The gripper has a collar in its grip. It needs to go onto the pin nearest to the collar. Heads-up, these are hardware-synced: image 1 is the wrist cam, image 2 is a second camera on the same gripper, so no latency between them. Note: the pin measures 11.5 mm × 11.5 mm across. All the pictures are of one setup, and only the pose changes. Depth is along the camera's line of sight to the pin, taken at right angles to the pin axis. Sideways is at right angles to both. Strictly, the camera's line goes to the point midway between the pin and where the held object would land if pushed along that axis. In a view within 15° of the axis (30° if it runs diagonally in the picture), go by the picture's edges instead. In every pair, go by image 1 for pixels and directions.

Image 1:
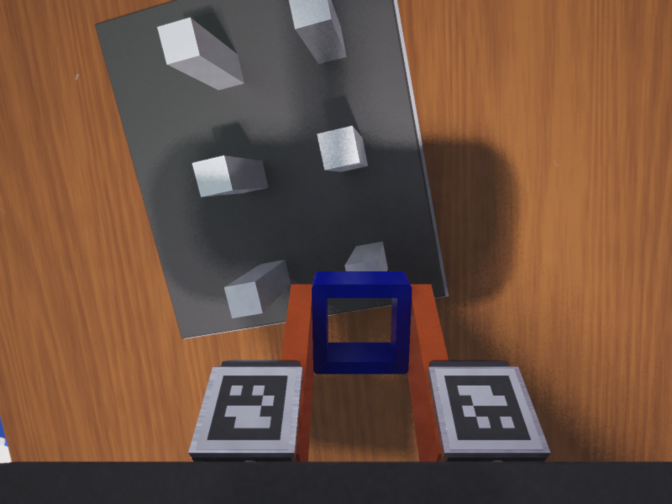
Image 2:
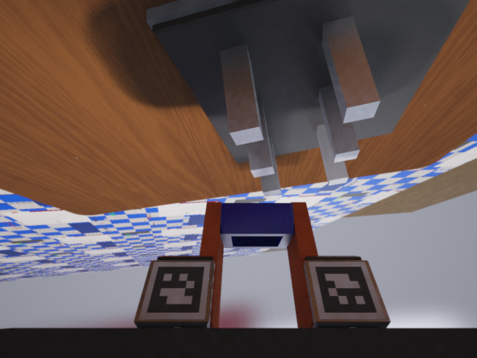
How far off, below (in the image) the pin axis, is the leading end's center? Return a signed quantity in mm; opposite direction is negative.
1
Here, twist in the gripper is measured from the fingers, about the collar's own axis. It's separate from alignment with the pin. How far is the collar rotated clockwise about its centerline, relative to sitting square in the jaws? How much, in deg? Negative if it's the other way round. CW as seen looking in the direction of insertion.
0
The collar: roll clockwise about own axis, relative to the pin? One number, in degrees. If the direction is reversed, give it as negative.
12
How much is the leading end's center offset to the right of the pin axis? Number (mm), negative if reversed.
1
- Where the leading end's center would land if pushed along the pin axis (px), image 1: [367, 283]

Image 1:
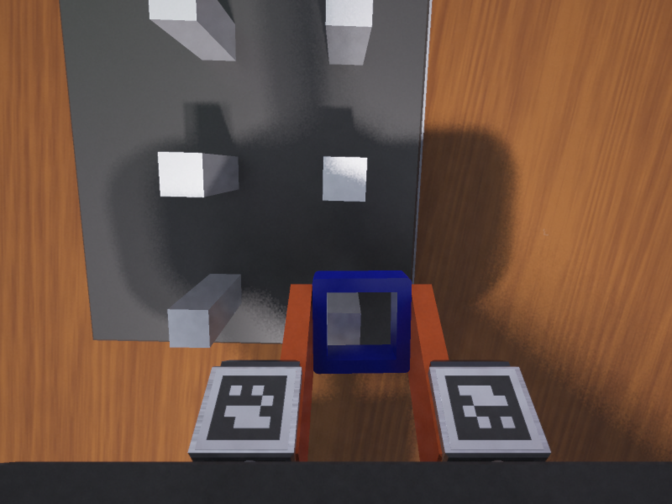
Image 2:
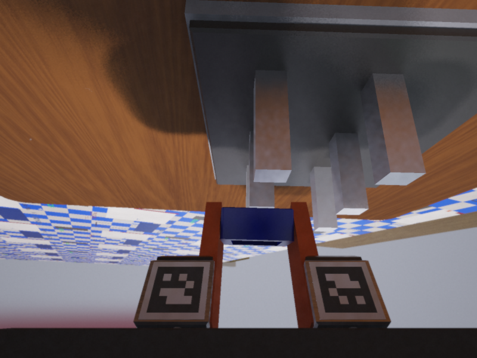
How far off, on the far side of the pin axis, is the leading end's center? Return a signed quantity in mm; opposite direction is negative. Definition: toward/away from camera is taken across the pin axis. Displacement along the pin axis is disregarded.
-9
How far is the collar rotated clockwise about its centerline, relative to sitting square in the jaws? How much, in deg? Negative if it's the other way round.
0
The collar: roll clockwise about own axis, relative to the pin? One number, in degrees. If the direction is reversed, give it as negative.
-2
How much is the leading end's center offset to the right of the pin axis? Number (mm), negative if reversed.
5
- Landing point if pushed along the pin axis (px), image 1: [357, 301]

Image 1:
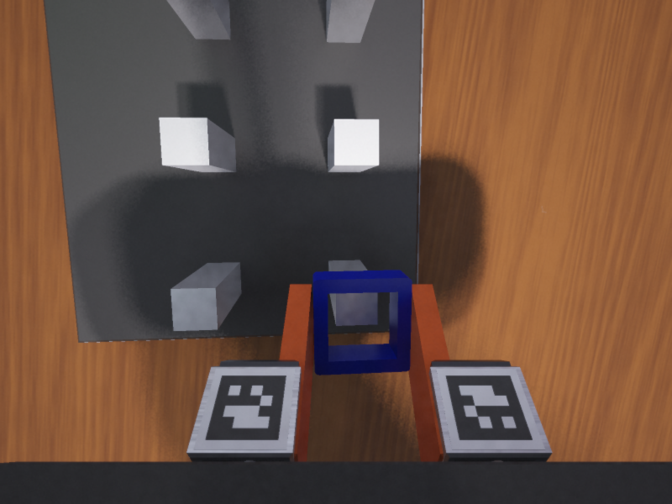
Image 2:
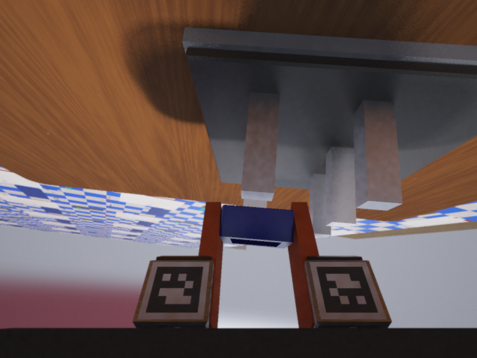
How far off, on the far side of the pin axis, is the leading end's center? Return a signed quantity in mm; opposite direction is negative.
0
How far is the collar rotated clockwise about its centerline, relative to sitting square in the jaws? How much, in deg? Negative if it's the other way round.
0
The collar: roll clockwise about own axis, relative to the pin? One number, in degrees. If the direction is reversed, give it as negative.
0
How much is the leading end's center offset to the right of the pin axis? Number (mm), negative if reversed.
-1
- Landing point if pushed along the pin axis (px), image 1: [355, 307]

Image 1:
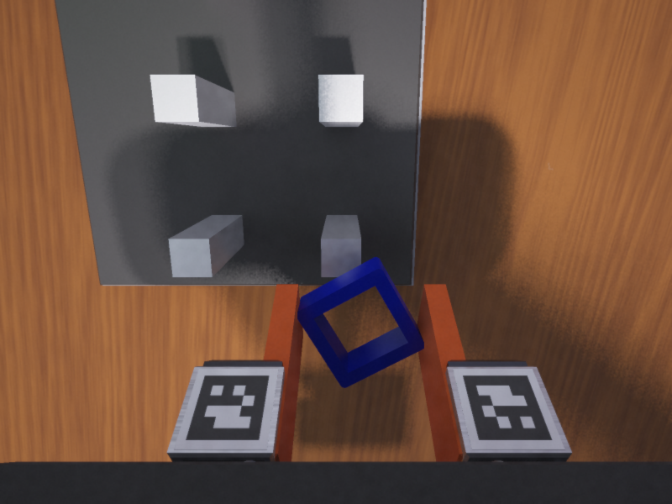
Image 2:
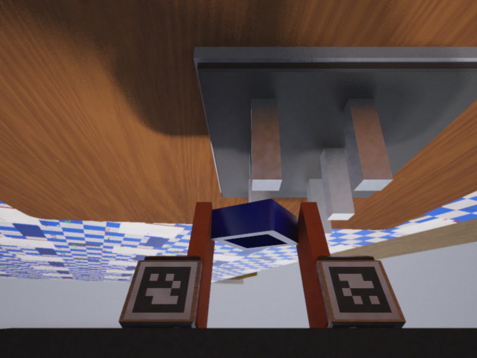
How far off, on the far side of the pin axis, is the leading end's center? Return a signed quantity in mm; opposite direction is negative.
11
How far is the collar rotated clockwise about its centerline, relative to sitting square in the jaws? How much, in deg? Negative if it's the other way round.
-30
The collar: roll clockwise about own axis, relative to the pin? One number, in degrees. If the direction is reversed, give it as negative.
-30
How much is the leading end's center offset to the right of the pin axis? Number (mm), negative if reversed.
4
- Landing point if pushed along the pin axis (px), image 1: [357, 292]

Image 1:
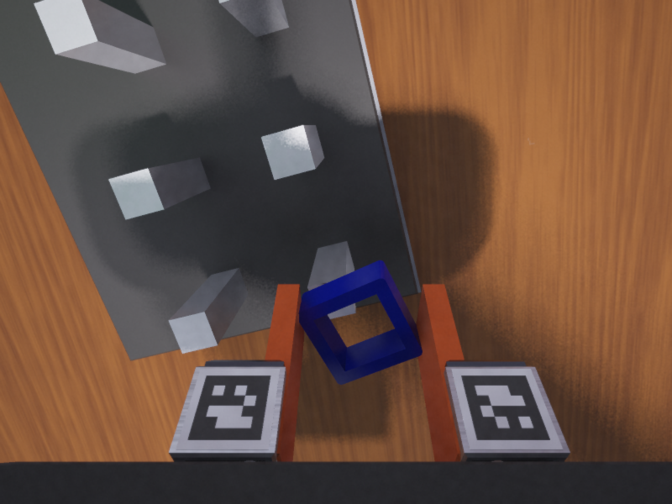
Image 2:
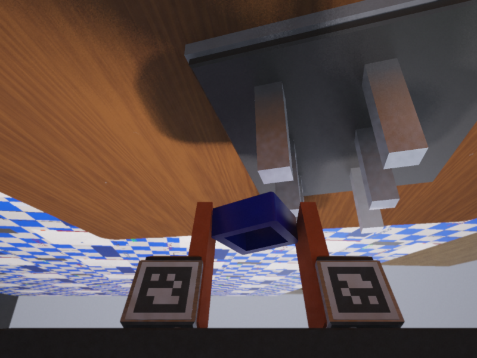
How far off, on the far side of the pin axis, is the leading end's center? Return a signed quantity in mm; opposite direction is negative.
-3
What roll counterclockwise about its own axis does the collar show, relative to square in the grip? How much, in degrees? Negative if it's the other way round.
27
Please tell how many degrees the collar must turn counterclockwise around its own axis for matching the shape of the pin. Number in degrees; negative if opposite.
-12
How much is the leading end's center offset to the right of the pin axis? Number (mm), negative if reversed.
8
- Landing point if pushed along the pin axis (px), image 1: [359, 292]

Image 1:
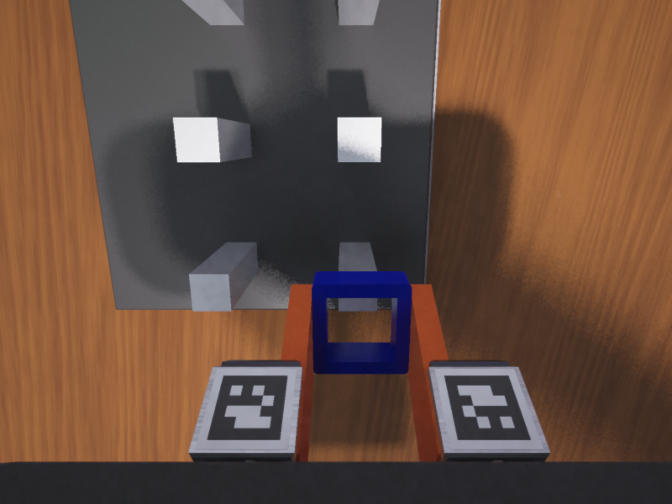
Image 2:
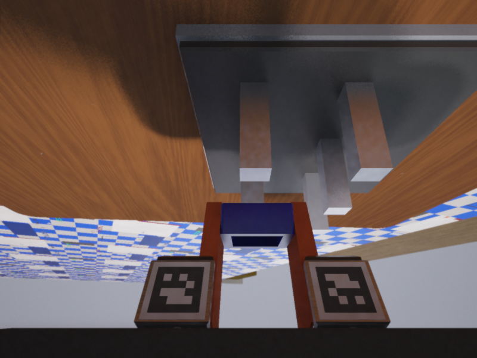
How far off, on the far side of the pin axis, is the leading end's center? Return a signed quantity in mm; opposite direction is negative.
0
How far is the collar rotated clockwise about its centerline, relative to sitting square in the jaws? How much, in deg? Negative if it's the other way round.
0
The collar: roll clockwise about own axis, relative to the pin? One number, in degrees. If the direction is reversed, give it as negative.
0
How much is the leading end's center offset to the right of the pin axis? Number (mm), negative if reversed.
0
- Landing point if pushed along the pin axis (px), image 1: [357, 293]
